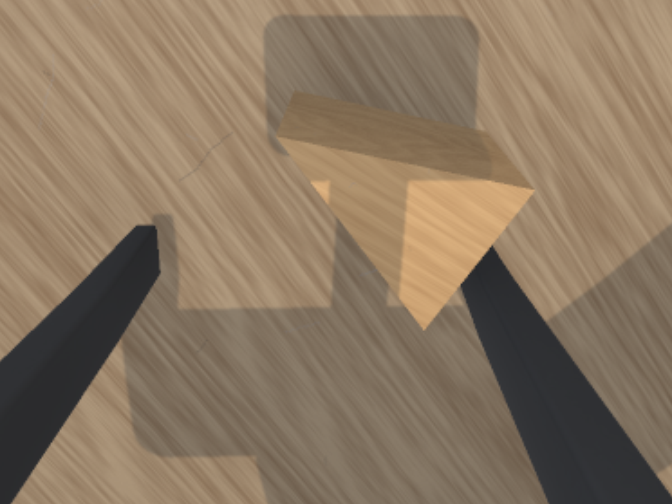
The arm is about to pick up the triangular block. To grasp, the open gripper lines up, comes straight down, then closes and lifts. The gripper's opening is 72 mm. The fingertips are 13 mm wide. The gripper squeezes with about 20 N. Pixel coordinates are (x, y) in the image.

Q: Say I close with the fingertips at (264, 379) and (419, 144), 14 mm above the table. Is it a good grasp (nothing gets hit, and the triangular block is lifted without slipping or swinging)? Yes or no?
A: No
